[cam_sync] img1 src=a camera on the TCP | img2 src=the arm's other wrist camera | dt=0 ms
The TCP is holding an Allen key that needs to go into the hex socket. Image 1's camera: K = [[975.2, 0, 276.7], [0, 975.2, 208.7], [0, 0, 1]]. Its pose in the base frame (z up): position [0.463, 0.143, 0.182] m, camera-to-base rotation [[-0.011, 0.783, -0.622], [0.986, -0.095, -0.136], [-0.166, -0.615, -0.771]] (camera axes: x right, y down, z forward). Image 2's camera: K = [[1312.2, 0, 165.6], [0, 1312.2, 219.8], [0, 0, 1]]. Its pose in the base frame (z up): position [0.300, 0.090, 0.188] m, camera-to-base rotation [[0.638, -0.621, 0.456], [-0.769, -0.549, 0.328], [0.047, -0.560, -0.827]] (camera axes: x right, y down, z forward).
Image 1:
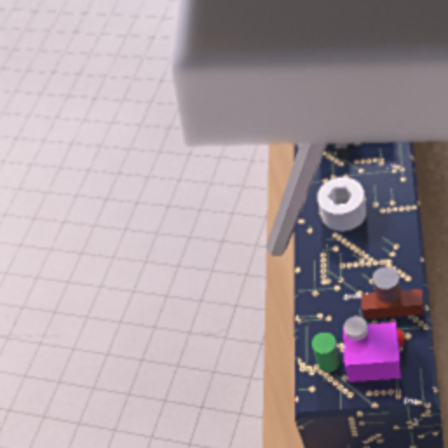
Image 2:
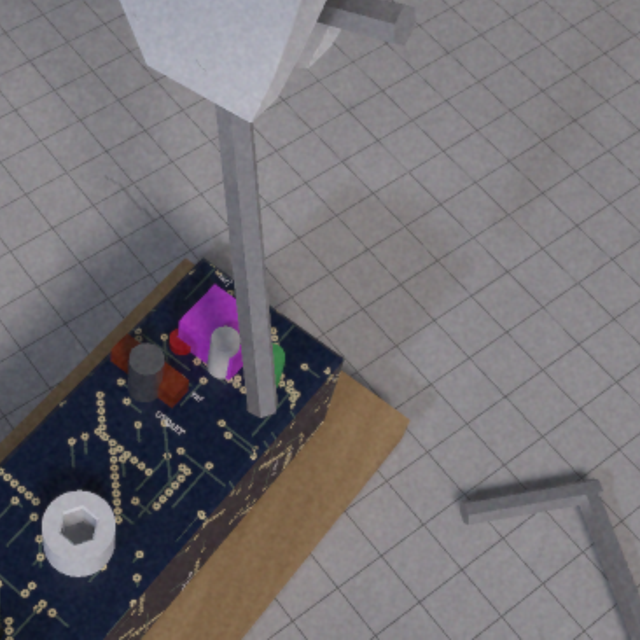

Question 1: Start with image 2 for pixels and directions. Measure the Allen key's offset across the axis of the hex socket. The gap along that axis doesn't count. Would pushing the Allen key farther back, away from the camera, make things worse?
Yes

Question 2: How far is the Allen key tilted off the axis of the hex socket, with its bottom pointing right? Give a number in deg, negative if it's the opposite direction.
11

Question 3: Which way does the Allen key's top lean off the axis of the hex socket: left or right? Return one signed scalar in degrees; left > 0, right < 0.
11

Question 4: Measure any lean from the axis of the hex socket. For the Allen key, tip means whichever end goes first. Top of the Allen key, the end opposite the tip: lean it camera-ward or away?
Camera-ward

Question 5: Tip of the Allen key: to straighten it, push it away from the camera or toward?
Away

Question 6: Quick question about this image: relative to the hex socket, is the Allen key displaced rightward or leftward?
It's displaced rightward.

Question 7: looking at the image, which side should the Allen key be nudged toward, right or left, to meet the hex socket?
left

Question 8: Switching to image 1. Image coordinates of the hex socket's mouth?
(340, 195)

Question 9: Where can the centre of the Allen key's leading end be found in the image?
(276, 248)

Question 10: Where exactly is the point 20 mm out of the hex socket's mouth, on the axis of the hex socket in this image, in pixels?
(327, 125)

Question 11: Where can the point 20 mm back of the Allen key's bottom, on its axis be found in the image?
(297, 189)

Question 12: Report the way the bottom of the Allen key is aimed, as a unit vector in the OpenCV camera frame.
[-0.17, 0.49, 0.86]

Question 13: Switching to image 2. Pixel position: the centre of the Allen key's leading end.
(262, 407)

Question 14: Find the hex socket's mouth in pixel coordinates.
(78, 525)

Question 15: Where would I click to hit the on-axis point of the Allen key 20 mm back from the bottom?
(250, 277)

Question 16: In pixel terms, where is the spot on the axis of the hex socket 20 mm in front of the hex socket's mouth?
(77, 458)

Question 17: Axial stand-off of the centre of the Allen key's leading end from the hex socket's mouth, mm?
13.3 mm

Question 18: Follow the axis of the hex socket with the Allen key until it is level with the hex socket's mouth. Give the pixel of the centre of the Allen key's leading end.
(251, 454)

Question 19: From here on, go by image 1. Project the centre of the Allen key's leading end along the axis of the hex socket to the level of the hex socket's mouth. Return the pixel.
(288, 290)
